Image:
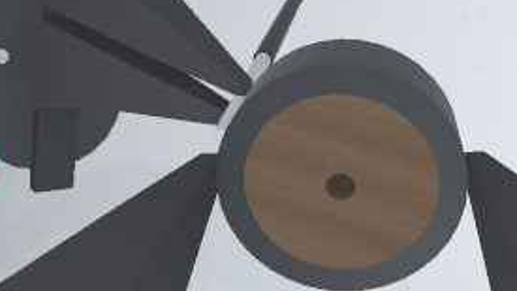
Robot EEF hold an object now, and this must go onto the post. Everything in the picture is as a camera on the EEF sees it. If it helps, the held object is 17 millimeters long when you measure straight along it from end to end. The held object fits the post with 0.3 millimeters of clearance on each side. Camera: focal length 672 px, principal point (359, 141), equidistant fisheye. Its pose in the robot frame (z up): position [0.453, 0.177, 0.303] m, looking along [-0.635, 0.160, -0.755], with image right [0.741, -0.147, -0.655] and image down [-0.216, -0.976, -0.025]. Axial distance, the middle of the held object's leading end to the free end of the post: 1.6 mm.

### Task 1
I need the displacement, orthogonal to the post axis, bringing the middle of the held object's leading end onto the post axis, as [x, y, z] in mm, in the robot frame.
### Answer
[-18.2, 4.4, 16.4]
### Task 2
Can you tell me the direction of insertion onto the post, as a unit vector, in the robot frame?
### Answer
[-0.50, 0.52, -0.69]
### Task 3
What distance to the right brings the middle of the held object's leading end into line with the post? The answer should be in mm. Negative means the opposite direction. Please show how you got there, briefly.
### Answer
Leading end at (346, 147), post at (221, 140)
Gap along the axis ≈ 1.6 mm
Pushed straight on, it lands at (346, 143)
Its miss has a component of 121.6 px to the right
Scale that way ≈ 5.06 px/mm
Offset = 121.6 / 5.06 = 24.0 mm
=> -24.0
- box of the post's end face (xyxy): [211, 129, 232, 150]
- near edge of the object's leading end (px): (380, 43)
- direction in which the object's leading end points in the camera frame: [0.04, -0.38, 0.92]
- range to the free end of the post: 13.5 cm
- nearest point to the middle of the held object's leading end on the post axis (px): (220, 143)
